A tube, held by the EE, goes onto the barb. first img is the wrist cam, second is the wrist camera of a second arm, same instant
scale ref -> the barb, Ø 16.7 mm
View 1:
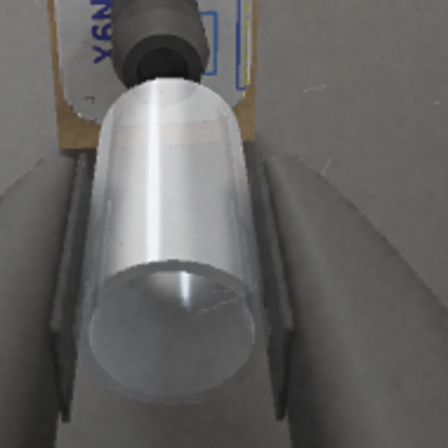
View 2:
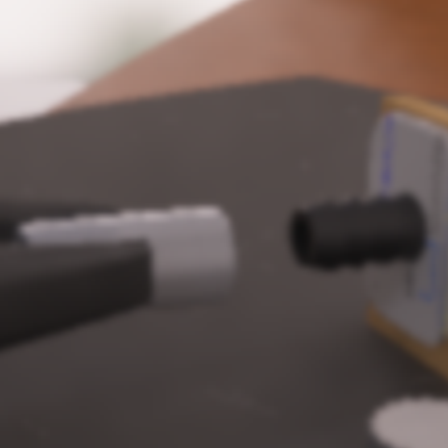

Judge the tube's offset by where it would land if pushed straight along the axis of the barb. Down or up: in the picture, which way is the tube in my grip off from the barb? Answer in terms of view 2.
down

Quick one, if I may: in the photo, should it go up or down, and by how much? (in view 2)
Up, 2 mm

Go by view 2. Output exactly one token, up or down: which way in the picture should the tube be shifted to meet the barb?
up

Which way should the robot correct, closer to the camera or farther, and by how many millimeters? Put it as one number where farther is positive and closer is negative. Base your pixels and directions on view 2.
-1 mm

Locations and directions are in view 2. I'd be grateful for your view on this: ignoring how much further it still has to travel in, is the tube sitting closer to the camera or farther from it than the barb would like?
farther

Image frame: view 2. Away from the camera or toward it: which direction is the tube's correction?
Toward the camera.

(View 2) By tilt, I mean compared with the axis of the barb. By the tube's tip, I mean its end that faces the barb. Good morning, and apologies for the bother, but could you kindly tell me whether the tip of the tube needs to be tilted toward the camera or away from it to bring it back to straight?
Away

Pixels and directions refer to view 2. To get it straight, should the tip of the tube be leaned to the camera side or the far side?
Lean it 3° to the far side.
